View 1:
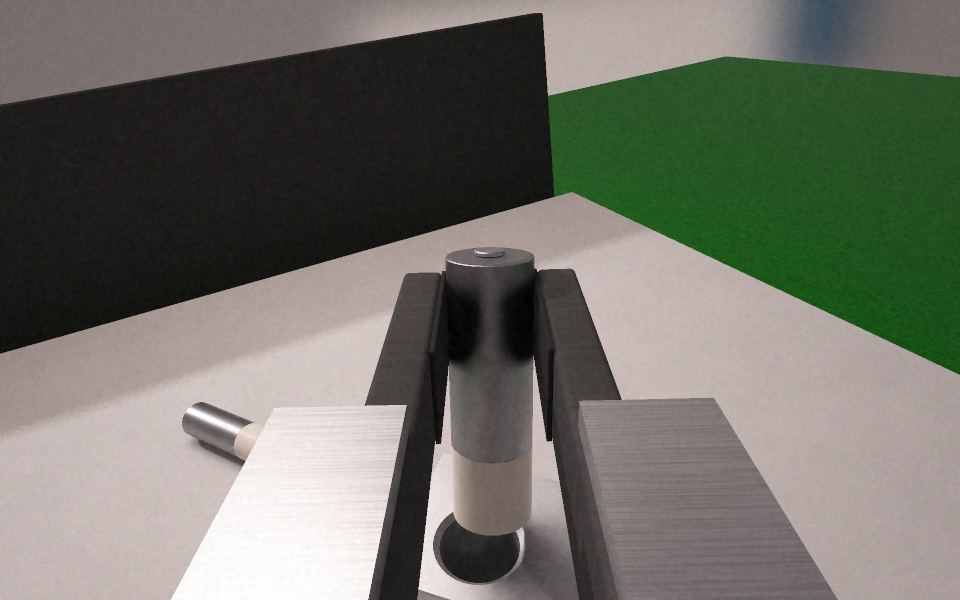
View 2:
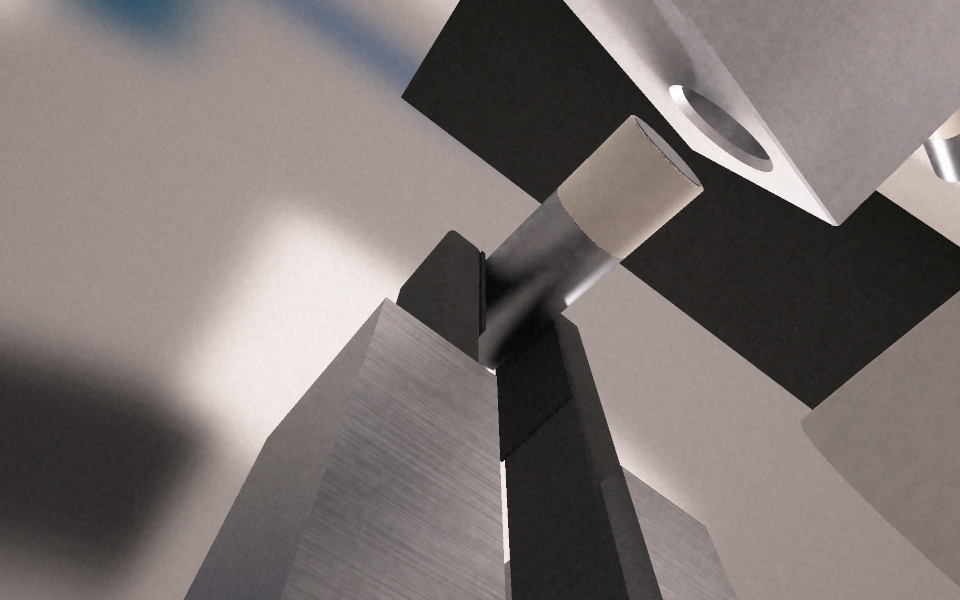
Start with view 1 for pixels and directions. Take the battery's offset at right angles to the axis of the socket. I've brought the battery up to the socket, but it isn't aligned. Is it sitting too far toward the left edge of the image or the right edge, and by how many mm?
The right edge, 3.7 mm
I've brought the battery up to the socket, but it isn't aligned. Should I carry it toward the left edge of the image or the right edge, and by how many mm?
The left edge, 3.7 mm
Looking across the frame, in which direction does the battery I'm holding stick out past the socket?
To the right.
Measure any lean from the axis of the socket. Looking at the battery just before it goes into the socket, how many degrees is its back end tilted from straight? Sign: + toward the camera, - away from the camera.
-14.9°
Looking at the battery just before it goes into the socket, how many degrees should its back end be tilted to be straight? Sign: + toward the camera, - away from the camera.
+14.9°
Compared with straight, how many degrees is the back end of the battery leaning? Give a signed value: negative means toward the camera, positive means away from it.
+14.9°
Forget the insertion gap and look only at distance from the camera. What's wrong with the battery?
Too far from the camera.
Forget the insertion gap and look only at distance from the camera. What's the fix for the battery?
Move it toward the camera.
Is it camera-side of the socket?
No.
